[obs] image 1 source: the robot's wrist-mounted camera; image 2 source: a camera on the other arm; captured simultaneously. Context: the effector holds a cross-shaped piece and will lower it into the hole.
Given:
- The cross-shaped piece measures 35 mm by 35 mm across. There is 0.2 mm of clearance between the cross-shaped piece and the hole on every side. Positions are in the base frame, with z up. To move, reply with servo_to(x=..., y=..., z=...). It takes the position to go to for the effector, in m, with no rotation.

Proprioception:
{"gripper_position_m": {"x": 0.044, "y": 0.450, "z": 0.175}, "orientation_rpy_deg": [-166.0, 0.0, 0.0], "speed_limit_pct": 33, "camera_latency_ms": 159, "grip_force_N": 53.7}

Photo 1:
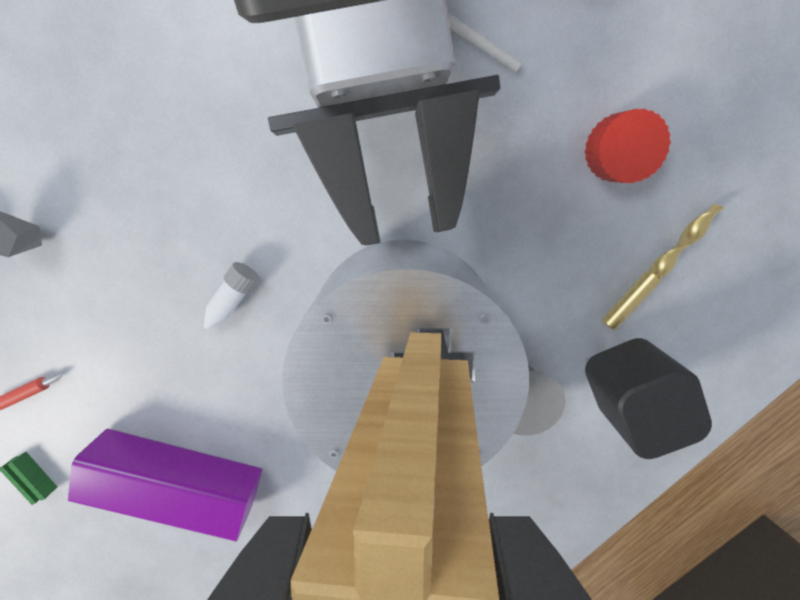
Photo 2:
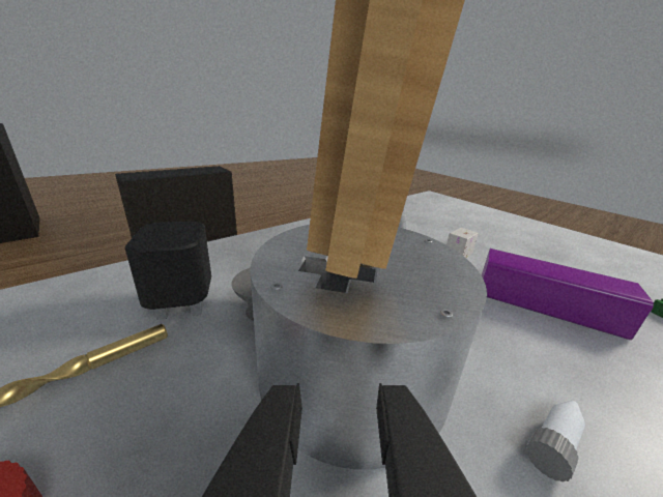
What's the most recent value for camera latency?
159 ms

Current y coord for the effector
0.450

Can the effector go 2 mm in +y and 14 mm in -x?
servo_to(x=0.030, y=0.452, z=0.175)
